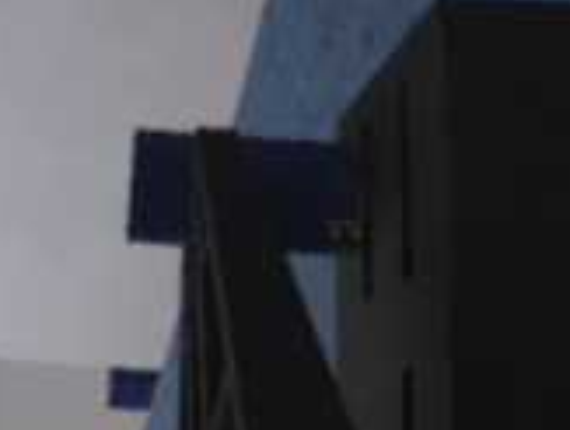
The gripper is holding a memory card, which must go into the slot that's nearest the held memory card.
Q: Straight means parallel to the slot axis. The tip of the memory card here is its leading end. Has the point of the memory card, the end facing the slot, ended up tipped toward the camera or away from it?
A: Toward the camera
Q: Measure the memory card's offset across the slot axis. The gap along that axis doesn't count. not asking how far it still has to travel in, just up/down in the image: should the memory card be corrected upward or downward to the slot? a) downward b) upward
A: a
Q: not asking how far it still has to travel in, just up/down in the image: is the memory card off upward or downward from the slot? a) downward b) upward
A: b
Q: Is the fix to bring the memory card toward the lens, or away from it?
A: Toward the lens, 4.7 mm.
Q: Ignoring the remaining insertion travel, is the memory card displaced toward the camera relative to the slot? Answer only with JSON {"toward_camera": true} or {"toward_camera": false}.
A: {"toward_camera": false}
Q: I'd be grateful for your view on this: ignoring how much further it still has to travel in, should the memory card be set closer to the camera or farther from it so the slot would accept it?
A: closer
